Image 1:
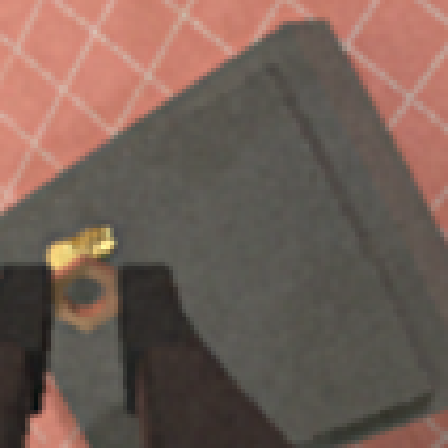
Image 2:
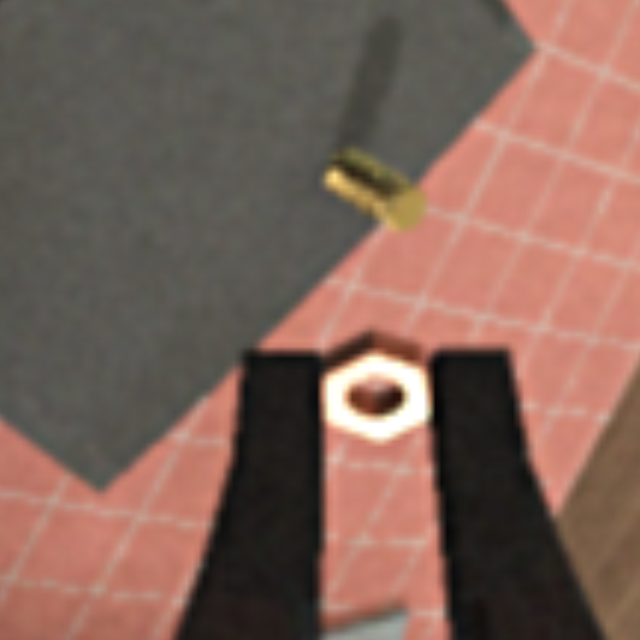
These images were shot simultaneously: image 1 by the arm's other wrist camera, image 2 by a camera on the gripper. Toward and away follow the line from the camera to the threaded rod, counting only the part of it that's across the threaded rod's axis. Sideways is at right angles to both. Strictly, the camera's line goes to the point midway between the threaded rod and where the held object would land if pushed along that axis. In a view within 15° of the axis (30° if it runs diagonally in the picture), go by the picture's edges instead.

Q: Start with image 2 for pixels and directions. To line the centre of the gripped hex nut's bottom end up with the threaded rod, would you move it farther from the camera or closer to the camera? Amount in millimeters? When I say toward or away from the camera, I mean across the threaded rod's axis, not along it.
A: 10.0 mm farther

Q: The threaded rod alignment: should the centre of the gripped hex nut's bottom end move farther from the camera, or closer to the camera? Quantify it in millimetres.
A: 10.0 mm farther

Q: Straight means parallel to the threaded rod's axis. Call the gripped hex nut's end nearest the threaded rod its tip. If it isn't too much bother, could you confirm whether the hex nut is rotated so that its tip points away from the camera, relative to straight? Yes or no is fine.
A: Yes

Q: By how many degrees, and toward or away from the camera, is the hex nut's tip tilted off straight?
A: 24 degrees, away from the camera.

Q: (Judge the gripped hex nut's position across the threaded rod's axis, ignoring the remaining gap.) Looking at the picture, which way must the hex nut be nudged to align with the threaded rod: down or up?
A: Up

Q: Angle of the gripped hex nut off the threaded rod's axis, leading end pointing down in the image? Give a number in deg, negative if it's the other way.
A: -26
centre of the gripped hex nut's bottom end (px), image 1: (85, 287)
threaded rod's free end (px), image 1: (60, 259)
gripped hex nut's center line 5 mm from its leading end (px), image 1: (85, 297)
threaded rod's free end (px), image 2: (409, 211)
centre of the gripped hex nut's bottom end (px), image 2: (375, 367)
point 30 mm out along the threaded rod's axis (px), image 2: (589, 317)
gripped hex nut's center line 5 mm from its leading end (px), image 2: (376, 397)
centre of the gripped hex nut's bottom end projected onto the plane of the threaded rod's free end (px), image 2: (271, 286)
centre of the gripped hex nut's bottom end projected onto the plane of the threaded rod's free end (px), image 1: (150, 256)
